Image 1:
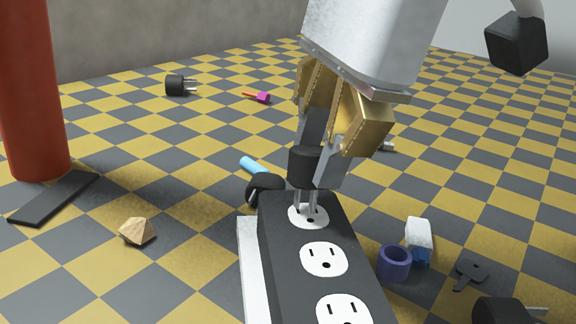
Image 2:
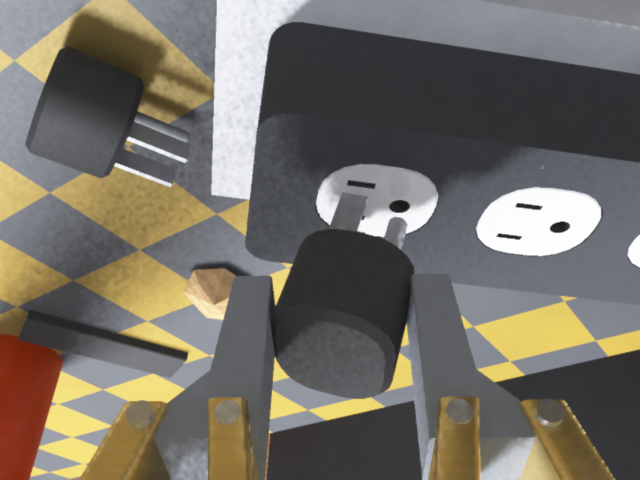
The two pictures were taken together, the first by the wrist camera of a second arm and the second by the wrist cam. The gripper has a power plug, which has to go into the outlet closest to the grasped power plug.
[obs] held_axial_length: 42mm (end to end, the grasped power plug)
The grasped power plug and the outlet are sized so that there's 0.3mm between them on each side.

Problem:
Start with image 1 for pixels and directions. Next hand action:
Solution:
Tilt the power plug's rear end 15 deg towards the camera, pivoting on its tip. Roll it 11 deg clockwise, as seen from its rear end. Move the power plug 0.9 mm right. Then push it straight in.

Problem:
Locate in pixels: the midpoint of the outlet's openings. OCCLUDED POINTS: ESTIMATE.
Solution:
(308, 215)

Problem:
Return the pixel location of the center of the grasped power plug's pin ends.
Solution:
(307, 210)

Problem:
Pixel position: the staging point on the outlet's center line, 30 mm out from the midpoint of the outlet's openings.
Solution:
(313, 176)

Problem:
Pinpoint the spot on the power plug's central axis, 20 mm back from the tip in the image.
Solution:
(310, 181)

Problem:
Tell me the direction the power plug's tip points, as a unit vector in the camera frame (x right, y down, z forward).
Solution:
[-0.09, 0.97, 0.24]

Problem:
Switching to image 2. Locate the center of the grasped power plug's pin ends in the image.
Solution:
(375, 217)

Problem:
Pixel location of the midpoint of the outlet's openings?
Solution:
(376, 203)

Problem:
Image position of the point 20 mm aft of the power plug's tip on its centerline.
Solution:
(355, 279)

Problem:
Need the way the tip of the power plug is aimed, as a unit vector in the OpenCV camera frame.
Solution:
[0.28, -0.72, 0.63]

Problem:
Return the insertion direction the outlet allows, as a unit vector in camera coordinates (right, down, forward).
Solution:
[0.04, -0.81, 0.59]

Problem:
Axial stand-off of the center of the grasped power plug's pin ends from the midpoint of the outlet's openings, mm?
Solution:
3.8 mm

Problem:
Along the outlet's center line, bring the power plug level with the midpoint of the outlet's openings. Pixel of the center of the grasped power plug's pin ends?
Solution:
(374, 205)

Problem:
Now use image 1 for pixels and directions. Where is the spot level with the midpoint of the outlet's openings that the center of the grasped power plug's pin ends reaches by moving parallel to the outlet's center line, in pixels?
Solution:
(307, 214)

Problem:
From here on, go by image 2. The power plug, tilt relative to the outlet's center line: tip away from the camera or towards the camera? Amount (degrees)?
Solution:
6 deg away

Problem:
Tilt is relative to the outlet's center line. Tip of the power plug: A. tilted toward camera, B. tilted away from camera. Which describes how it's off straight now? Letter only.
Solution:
B
